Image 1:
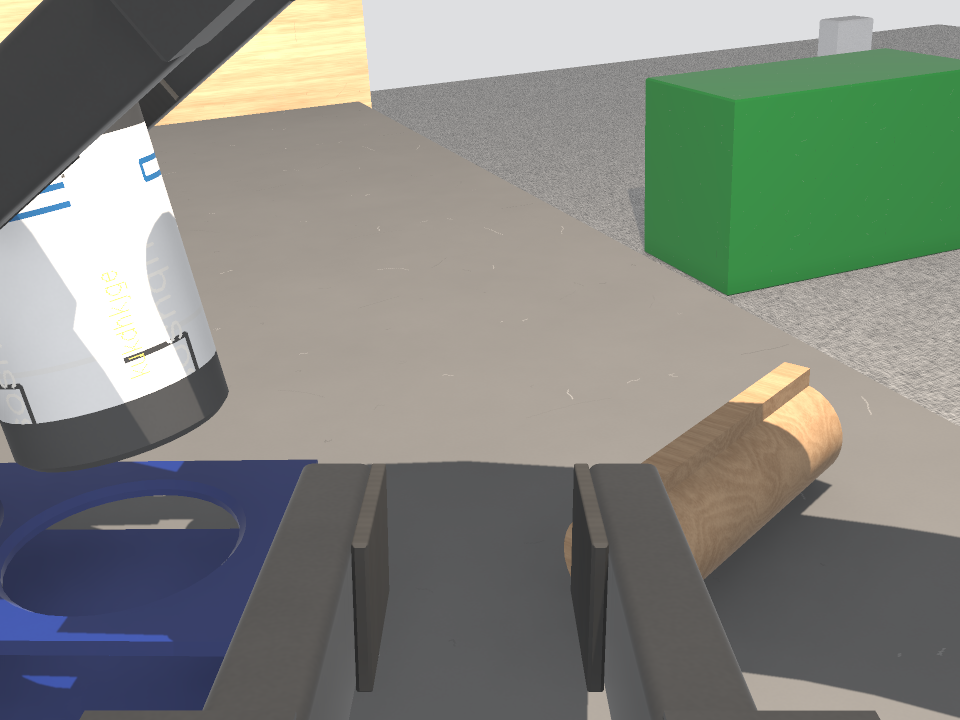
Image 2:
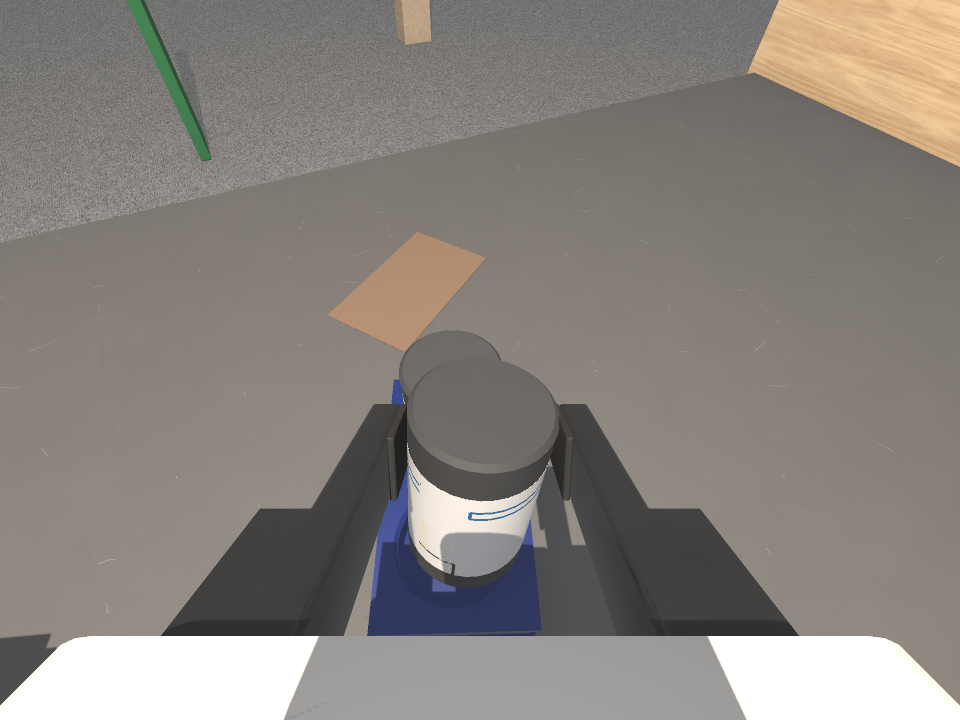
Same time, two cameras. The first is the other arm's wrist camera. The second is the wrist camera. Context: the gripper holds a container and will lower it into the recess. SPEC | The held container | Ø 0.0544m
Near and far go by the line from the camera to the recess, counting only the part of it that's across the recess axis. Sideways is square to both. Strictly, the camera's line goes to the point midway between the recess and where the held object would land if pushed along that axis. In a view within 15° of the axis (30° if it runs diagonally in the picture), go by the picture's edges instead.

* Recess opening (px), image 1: [121, 540]
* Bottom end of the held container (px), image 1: [126, 427]
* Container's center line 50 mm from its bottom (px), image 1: [60, 239]
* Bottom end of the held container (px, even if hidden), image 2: [465, 531]
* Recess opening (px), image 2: [453, 541]
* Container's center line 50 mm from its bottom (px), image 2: [474, 470]
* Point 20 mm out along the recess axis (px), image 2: [452, 529]
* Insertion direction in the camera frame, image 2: [-0.03, 0.62, 0.78]
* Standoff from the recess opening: 29.8 mm
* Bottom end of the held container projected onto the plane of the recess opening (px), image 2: [465, 549]
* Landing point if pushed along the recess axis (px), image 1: [146, 527]

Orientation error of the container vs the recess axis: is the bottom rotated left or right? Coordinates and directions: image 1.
Right

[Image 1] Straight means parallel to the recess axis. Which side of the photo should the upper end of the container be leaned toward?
The right.

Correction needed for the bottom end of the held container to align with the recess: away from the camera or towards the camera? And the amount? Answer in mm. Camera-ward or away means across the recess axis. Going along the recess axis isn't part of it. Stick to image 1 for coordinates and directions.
Towards, 3.8 mm

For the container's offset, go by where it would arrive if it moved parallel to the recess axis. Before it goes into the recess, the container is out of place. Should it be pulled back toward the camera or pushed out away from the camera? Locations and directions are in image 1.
Pulled back

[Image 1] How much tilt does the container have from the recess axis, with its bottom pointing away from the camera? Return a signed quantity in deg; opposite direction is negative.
-8

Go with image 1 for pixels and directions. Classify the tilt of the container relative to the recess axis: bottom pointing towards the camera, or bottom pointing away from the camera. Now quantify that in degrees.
Towards, 8°
